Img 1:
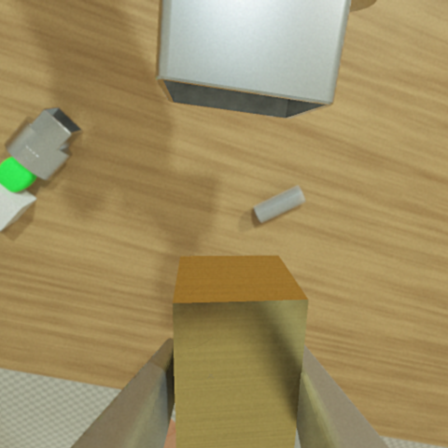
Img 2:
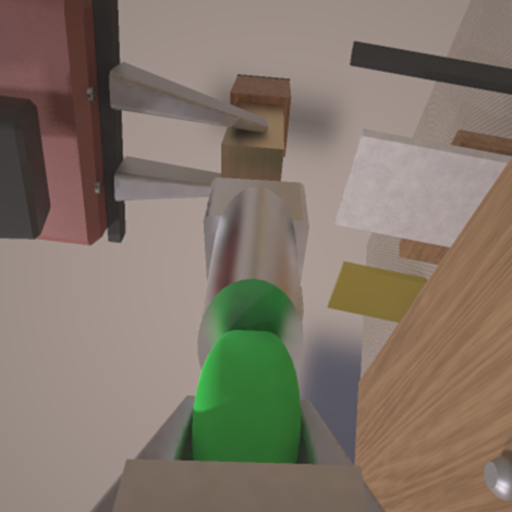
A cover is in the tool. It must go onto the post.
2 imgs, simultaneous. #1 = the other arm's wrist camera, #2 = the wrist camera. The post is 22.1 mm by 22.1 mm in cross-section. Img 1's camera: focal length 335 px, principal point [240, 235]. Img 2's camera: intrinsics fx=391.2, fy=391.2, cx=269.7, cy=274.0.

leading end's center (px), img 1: [237, 103]
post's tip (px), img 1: [235, 274]
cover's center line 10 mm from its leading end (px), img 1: [244, 41]
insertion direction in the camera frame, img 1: [-0.03, 0.96, 0.27]
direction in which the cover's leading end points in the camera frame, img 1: [-0.12, 0.96, 0.24]
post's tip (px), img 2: [251, 176]
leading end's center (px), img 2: [256, 218]
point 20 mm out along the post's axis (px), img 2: [247, 201]
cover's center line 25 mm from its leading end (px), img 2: [254, 273]
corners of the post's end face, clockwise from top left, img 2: [221, 144], [284, 149], [278, 206], [221, 201]
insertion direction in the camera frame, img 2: [0.02, -0.60, 0.80]
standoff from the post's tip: 31.2 mm
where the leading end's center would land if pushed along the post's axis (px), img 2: [261, 177]
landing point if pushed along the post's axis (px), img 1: [233, 267]

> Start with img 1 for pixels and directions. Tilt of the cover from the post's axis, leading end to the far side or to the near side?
near side

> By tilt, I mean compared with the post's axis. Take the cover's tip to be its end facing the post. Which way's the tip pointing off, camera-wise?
Toward the camera.

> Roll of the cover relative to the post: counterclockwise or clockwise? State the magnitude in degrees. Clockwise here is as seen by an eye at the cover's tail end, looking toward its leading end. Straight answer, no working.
1° counterclockwise

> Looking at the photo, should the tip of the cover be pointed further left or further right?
It should be pointed further right.

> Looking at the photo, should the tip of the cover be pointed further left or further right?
It should be pointed further right.

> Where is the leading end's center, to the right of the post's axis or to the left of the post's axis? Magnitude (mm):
0.4 mm left

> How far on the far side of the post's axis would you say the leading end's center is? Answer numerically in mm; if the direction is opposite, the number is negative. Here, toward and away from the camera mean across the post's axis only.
+3.6

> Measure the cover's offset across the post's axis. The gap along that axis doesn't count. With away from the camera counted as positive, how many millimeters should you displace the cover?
-3.6 mm
